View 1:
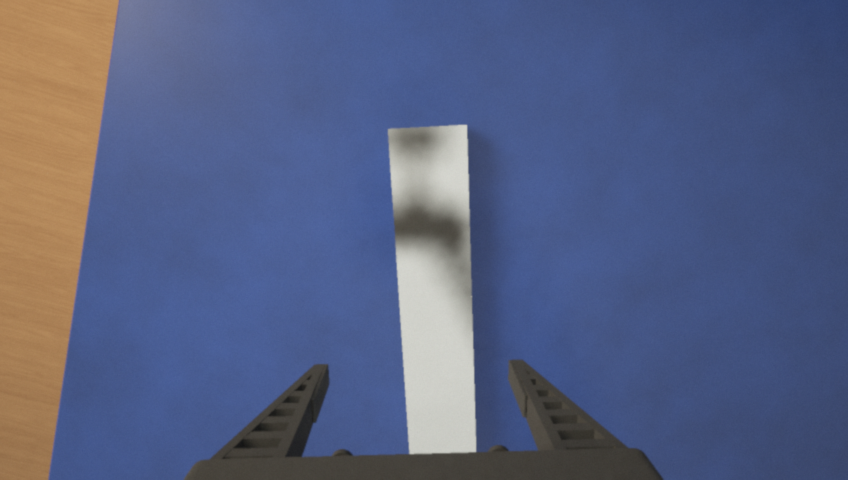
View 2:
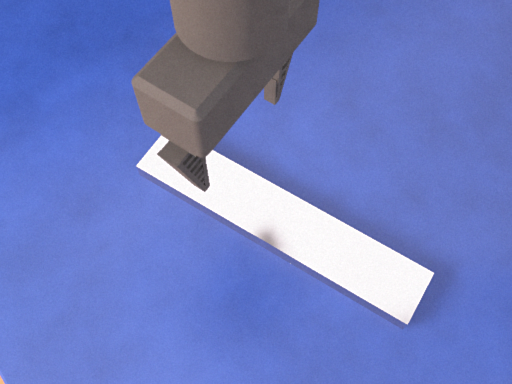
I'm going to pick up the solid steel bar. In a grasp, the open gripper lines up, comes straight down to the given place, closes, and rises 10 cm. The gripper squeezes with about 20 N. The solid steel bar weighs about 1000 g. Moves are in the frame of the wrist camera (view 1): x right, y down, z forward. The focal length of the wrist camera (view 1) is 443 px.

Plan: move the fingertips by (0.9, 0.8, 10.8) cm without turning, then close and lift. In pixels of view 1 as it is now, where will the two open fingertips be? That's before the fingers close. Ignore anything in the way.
(382, 332) and (488, 330)

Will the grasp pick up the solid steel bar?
Yes.

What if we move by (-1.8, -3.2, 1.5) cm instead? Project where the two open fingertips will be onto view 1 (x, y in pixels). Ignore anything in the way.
(289, 280) and (454, 276)

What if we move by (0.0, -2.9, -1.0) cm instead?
(322, 296) and (514, 292)

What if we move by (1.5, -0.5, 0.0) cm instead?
(370, 361) and (548, 356)

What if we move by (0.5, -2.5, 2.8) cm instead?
(354, 294) and (507, 291)

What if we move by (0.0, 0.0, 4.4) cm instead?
(349, 344) and (489, 341)

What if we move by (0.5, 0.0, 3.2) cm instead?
(357, 351) and (505, 347)

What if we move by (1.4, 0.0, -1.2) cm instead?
(364, 384) and (557, 379)

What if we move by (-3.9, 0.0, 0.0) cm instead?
(220, 373) and (400, 369)
